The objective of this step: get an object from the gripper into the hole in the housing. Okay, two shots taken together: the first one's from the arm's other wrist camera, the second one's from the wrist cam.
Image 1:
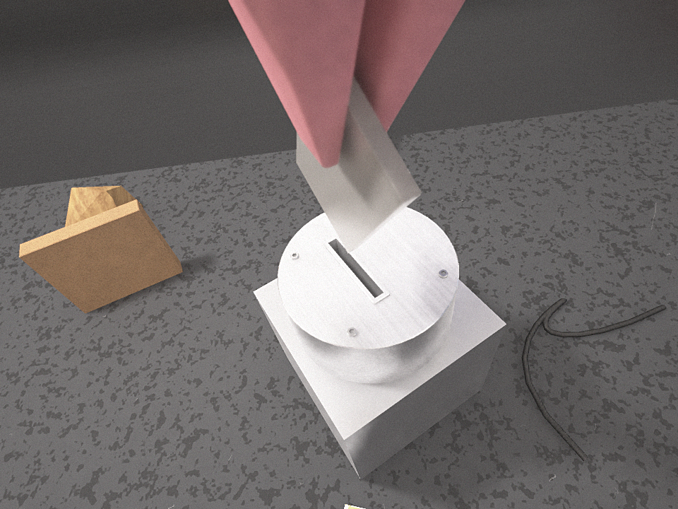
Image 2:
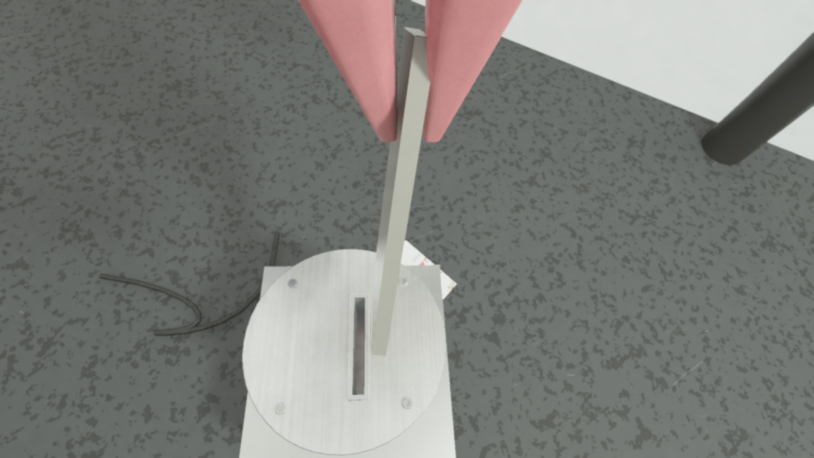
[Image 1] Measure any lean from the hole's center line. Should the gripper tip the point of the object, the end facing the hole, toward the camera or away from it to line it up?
Toward the camera
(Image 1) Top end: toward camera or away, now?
toward
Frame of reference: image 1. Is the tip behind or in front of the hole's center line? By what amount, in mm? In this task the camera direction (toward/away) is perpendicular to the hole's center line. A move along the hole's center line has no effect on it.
In front, 5 mm
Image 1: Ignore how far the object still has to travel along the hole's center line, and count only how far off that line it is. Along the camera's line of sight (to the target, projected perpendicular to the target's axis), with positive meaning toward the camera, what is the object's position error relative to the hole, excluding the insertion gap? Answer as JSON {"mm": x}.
{"mm": 5}
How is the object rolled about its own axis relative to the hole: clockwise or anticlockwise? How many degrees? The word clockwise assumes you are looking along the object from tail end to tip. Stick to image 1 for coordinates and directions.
Clockwise, 3 degrees
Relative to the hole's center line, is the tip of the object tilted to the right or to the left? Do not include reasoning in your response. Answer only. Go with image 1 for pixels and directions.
Left
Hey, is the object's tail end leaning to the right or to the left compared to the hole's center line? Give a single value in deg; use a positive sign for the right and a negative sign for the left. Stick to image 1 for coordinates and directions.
8
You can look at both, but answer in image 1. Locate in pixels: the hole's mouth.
[354, 266]
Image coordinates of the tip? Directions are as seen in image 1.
[326, 205]
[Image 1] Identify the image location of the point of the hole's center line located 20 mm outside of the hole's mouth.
[350, 241]
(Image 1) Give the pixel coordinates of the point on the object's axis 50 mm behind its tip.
[339, 166]
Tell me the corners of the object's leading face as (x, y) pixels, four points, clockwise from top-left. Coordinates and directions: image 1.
[296, 162], [305, 157], [357, 248], [348, 253]
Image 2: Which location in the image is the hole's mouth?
[359, 343]
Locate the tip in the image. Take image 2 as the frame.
[379, 309]
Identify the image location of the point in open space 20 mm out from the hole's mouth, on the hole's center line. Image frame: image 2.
[357, 334]
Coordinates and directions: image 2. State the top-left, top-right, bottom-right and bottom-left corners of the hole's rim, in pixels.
[354, 297], [365, 297], [364, 394], [352, 395]
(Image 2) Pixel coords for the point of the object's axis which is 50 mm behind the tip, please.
[397, 177]
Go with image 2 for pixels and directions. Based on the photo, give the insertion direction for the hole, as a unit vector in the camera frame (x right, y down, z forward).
[-0.08, 0.45, 0.89]
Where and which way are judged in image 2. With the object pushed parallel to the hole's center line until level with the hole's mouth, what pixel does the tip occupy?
[378, 339]
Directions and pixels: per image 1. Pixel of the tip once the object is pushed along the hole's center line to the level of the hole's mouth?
[341, 276]
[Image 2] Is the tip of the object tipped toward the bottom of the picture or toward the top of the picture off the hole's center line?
Down
